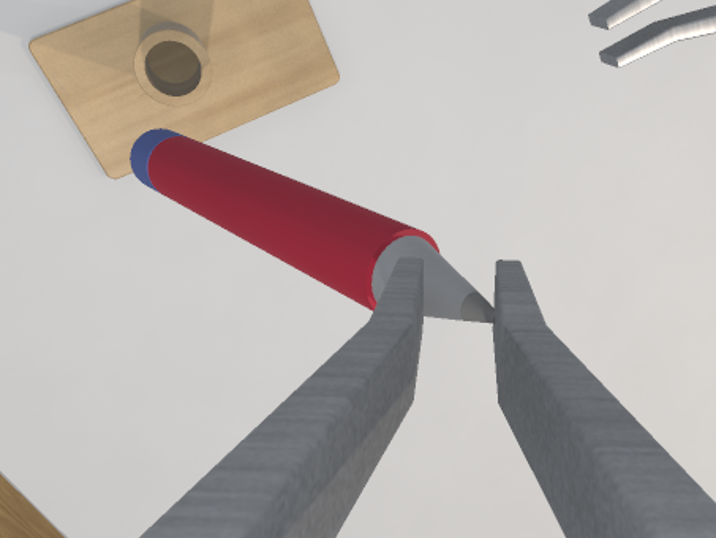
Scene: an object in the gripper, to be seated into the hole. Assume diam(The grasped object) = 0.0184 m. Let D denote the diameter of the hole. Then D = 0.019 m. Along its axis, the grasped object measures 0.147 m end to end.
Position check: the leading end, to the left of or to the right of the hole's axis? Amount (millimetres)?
Left, 7.2 mm
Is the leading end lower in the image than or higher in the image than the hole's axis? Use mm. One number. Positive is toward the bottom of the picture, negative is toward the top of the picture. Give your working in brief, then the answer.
Leading end at (160, 158), hole at (173, 69)
Gap along the axis ≈ 52.5 mm
Pushed straight in, it lands at (161, 128)
Its miss has a component of 59.2 px toward the bottom of the picture
Scale that way ≈ 2.89 px/mm
Offset = 59.2 / 2.89 = 20.5 mm
Answer: +20.5
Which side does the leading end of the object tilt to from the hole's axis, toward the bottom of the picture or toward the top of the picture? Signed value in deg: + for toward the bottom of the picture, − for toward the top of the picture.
-1
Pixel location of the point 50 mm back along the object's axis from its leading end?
(235, 194)
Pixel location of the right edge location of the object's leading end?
(186, 154)
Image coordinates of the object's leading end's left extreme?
(132, 163)
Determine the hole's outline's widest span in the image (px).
60 px
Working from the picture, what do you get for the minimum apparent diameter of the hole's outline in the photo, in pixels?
53 px
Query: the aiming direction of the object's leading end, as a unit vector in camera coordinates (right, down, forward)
[-0.67, -0.32, 0.67]
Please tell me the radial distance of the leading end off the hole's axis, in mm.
21.7 mm
